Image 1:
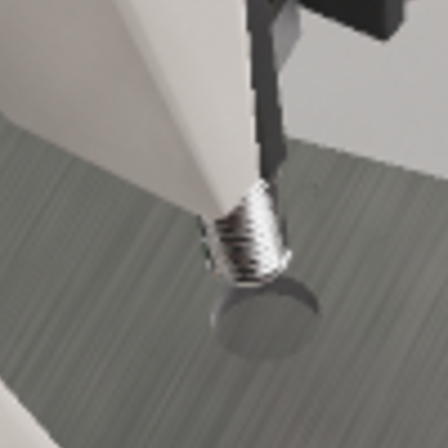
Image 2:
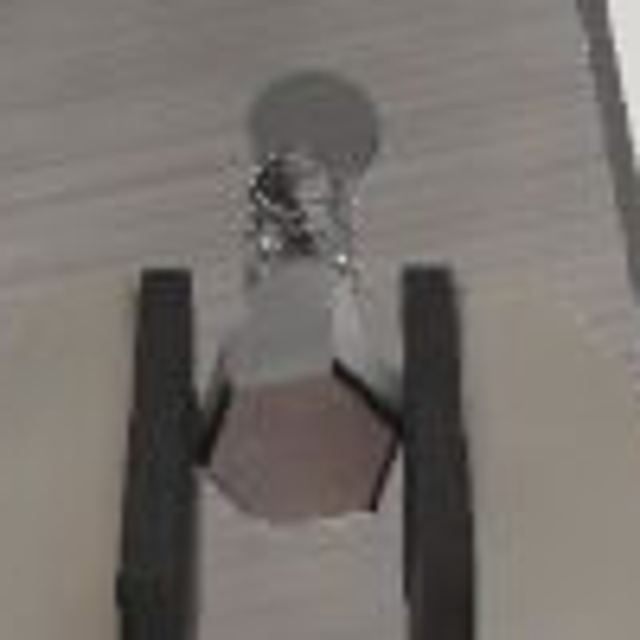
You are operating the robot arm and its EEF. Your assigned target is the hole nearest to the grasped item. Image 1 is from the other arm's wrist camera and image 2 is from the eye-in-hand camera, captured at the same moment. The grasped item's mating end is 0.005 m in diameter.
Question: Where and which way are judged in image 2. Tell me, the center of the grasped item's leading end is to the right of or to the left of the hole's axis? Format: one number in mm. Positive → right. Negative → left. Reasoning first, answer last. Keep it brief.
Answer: Leading end at [301, 193], hole at [313, 132]
Gap along the axis ≈ 7.0 mm
Pushed straight in, it lands at [301, 129]
Its miss has a component of 11.6 px left
Scale that way ≈ 20.66 px/mm
Offset = 11.6 / 20.66 = 0.6 mm
Answer: -0.6
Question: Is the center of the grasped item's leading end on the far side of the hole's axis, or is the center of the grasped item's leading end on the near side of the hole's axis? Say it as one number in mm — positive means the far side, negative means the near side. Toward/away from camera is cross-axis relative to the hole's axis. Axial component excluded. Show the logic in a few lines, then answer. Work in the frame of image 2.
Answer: Image 2: leading end at [301, 193], hole at [313, 132]
Image 1: leading end at [247, 256], hole at [265, 317]
Let g be the gap along the axis, d the offset away from image 2's camera, and s the offset to the right in image 2
s ≈ -0.6 mm
In image 2 it looks 2.8 mm out along the axis: 0.42 g + 0.91 d = 2.8
In image 1 it looks 3.8 mm out along the axis: 0.57 g - 0.55 d + 0.61 s = 3.8
Solving: g = 7.1 mm, d = -0.2 mm
Answer: -0.2
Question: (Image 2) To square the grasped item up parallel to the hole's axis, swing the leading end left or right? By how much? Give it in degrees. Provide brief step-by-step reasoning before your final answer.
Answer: Leading end at [301, 193]
20 mm back along its center line: [301, 404]
If it were straight, that would be at [301, 404]
The difference has a component of 0.8 px left
At about 23.91 px/mm, that's 0.8 / 23.91 = 0.0 mm
Its rear end leans asin(0.0 / 20) = 0° that way
Answer: 0°
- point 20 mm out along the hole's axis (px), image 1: [236, 115]
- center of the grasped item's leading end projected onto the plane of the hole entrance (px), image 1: [257, 322]
